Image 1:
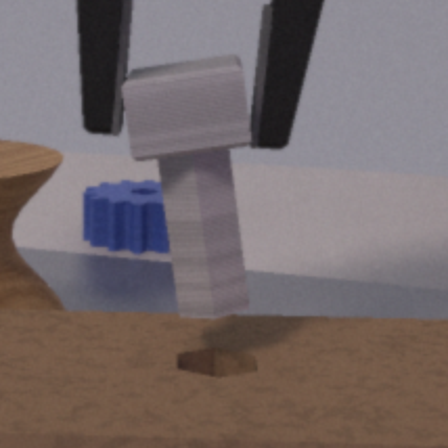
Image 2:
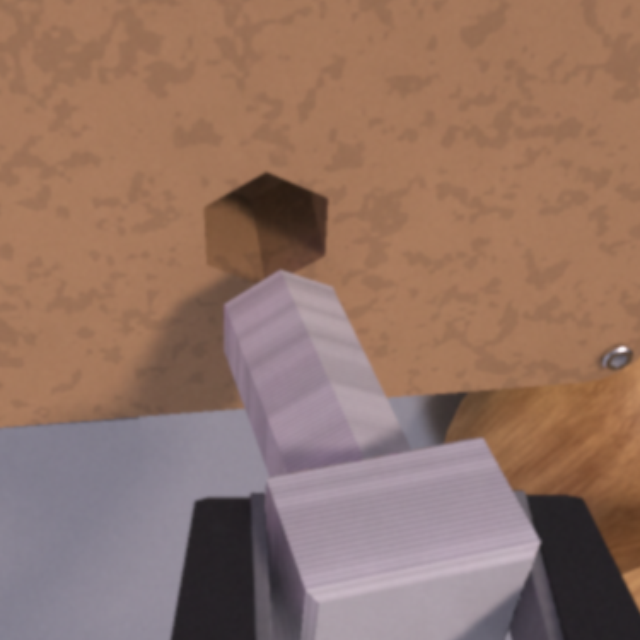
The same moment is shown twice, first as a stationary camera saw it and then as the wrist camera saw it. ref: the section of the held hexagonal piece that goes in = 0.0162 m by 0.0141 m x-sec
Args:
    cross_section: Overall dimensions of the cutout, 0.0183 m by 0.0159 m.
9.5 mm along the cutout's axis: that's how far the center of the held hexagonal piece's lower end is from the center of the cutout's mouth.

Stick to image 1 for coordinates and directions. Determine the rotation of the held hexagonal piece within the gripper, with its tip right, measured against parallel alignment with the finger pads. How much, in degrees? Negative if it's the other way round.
+13

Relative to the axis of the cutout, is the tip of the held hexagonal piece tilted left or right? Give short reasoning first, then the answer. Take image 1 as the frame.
Tip at (214, 307)
30 mm back along its center line: (195, 163)
If it were straight, that would be at (219, 161)
The difference has a component of 24.1 px left
At about 5.09 px/mm, that's 24.1 / 5.09 = 4.7 mm
Its rear end leans asin(4.7 / 30) = 9° that way, so its tip points right
So: Right

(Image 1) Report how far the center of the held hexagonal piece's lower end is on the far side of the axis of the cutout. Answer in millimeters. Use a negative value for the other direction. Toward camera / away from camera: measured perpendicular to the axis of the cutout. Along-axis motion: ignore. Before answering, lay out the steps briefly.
Image 1: tip at (214, 307), cutout at (216, 362)
Image 2: tip at (277, 319), cutout at (266, 232)
Let g be the gap along the axis, d the offset away from image 1's camera, and s the offset to the right in image 1
s ≈ -0.8 mm
In image 1 it looks 11.2 mm out along the axis: 0.94 g + 0.33 d = 11.2
In image 2 it looks 11.1 mm out along the axis: 0.6 g + 0.78 d - 0.15 s = 11.1
Solving: g = 9.6 mm, d = 6.7 mm
So: +6.7

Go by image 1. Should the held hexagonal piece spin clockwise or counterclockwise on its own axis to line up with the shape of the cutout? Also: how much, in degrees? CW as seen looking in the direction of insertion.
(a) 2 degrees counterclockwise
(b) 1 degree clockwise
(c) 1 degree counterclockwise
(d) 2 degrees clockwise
a
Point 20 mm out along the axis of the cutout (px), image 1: (219, 266)
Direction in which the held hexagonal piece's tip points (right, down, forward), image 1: [0.16, 0.96, 0.25]
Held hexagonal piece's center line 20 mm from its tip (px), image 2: (324, 430)
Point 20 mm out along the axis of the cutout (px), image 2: (284, 335)
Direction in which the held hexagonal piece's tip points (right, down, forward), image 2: [-0.24, -0.71, 0.66]
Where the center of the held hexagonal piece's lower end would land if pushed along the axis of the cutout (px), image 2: (269, 273)
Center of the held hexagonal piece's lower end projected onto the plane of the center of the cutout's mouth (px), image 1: (213, 351)
